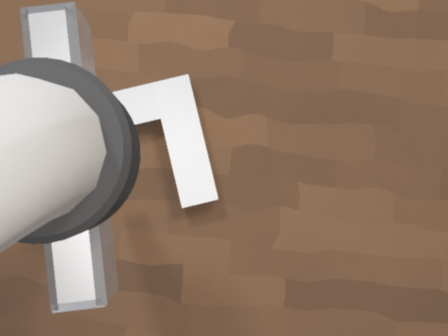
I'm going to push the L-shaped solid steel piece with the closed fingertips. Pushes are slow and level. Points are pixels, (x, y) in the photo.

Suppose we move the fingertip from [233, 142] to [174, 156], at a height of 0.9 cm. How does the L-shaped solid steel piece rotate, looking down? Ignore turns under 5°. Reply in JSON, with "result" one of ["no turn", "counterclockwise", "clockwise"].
{"result": "clockwise"}
